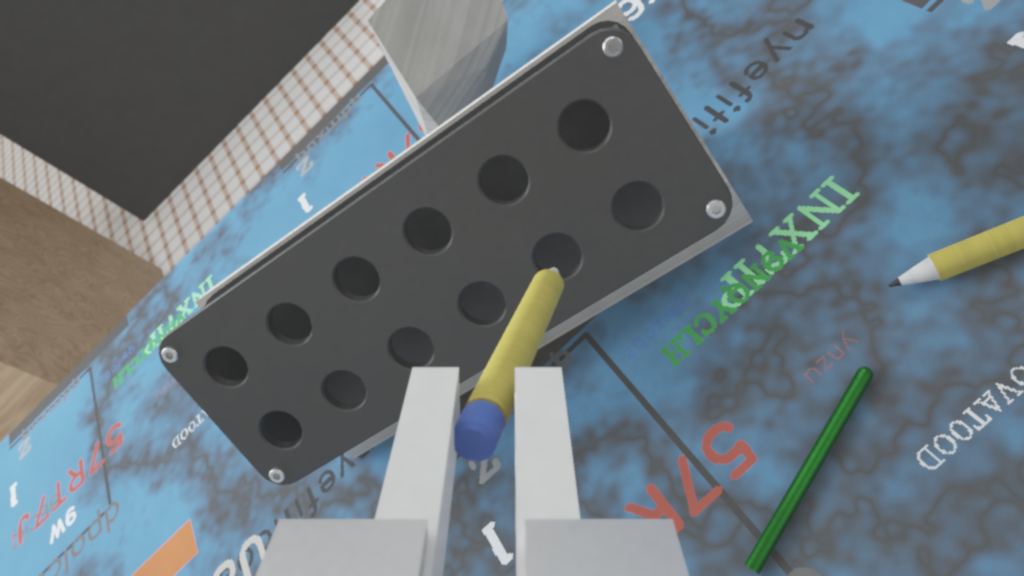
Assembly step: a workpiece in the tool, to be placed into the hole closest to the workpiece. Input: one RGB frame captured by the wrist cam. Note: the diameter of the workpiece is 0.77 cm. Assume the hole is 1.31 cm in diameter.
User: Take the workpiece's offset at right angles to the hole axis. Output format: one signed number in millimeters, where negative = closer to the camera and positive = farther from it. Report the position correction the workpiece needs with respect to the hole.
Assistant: 0.9

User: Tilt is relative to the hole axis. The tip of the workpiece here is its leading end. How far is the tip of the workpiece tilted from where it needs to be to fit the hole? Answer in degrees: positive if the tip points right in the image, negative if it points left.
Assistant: +7°
